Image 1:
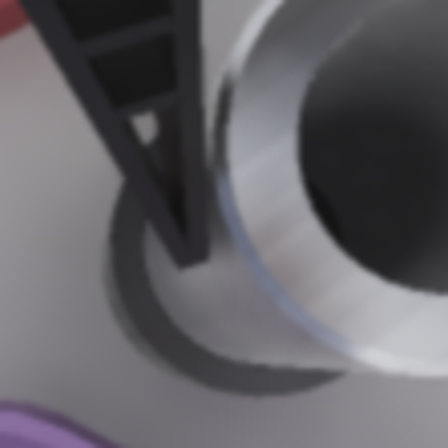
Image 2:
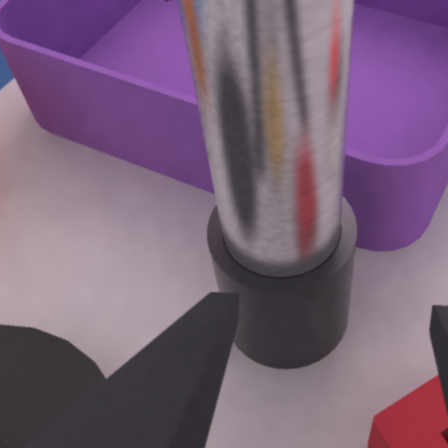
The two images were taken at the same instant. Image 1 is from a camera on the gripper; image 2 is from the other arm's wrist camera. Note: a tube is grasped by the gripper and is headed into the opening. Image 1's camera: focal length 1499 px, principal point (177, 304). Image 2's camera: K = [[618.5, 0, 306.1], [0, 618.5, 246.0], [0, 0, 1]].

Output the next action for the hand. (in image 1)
It's lined up and straight, so push it straight in.
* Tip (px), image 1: (264, 244)
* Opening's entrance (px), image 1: (264, 243)
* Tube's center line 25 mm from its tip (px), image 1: (295, 227)
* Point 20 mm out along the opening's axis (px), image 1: (288, 230)
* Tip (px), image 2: (281, 227)
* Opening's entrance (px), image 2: (281, 228)
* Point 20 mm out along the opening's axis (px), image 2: (278, 174)
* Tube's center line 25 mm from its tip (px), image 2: (277, 158)
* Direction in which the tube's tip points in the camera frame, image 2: [0.01, 0.58, 0.81]
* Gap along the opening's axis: 0.2 mm
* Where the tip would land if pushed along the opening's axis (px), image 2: (281, 227)
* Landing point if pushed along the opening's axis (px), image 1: (264, 244)
